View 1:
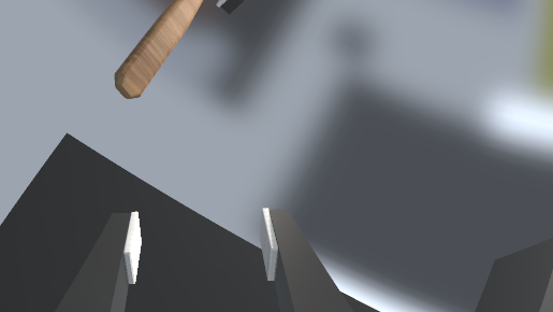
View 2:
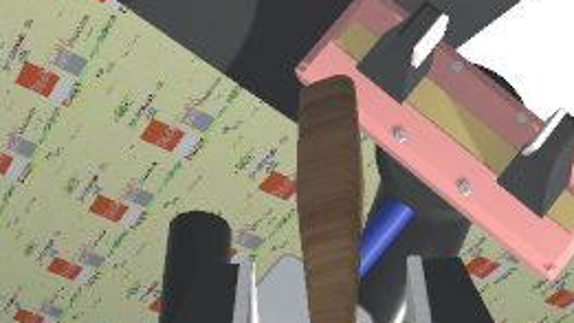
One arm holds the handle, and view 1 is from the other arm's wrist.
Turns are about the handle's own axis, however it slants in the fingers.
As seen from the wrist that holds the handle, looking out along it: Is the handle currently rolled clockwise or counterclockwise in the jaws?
Counterclockwise

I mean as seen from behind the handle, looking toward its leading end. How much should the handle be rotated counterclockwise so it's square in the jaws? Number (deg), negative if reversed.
-18

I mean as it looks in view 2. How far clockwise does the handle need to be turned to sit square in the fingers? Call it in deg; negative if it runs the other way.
18

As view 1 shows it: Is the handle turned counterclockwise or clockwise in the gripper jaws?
Clockwise
